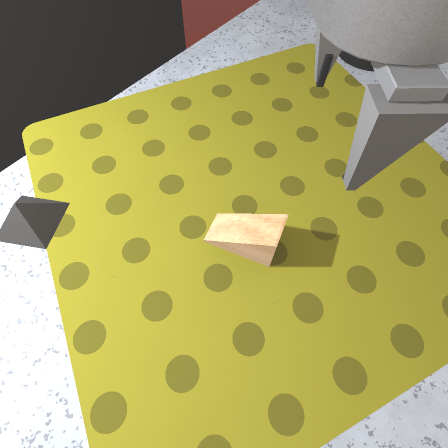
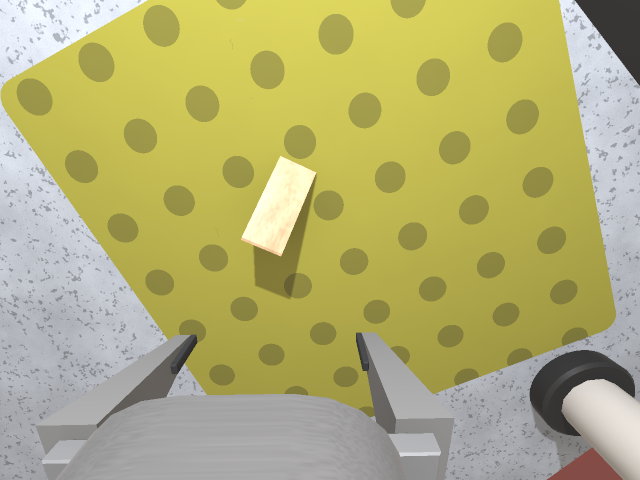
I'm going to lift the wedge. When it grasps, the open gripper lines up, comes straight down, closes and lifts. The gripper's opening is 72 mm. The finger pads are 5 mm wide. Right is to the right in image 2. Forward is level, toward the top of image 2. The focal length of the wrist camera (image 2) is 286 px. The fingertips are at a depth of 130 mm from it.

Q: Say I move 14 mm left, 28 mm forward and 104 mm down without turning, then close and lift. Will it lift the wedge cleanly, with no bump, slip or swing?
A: Yes.

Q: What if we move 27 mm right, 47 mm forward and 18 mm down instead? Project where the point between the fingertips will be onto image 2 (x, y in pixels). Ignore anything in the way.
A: [334, 228]

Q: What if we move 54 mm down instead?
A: [287, 286]

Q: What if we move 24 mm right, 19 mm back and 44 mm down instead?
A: [326, 320]
